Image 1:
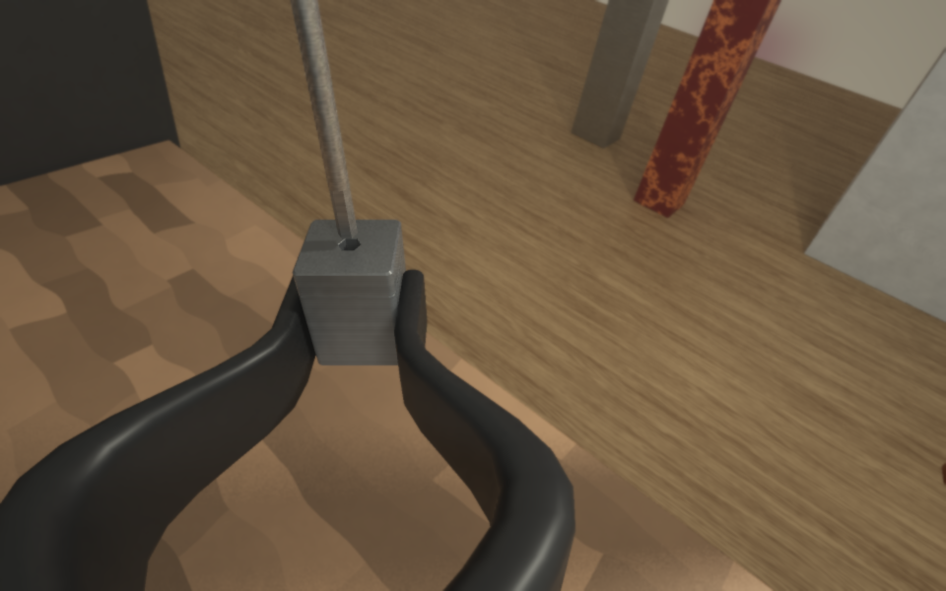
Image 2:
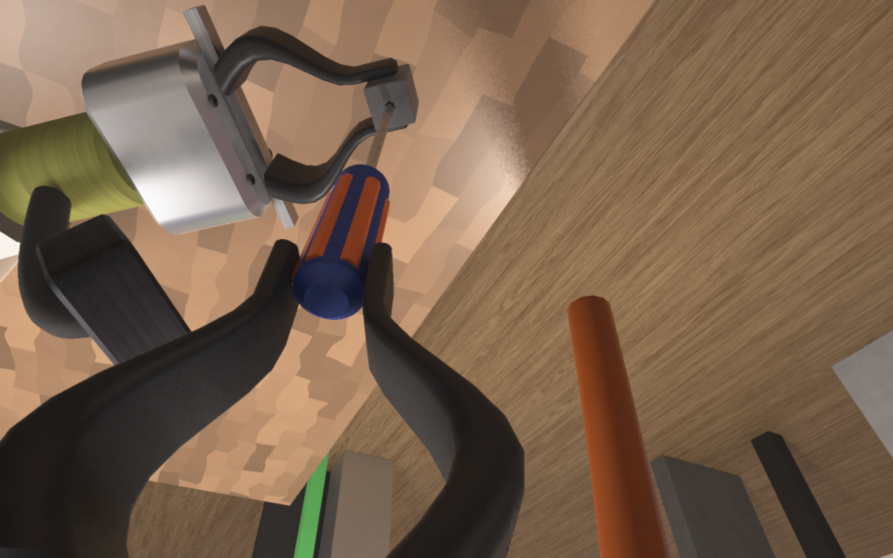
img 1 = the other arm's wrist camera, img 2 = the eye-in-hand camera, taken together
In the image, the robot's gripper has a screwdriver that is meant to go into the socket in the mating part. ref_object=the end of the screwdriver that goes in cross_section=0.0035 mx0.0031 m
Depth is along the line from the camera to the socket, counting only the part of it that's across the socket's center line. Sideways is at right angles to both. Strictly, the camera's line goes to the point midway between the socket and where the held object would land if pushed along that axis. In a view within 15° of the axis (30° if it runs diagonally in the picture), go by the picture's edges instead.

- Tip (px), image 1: [348, 234]
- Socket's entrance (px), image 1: [349, 244]
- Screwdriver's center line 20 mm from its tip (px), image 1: [328, 129]
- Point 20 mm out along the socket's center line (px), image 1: [330, 143]
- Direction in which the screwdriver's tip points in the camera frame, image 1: [0.00, 0.74, 0.67]
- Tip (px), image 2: [389, 108]
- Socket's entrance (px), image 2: [389, 106]
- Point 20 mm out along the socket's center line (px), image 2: [384, 123]
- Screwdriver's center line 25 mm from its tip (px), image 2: [382, 130]
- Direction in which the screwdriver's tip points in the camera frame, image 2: [0.02, -0.58, 0.81]
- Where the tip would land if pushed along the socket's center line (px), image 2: [390, 106]
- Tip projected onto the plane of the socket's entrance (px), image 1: [349, 244]

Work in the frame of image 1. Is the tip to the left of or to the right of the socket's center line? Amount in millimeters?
0 mm

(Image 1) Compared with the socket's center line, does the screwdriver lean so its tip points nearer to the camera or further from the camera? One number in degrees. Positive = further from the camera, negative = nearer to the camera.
0

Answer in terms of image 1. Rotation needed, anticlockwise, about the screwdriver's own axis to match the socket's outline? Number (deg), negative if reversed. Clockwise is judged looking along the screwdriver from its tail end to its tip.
-2

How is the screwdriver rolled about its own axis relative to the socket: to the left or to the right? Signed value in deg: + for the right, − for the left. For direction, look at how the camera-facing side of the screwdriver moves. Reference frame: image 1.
2
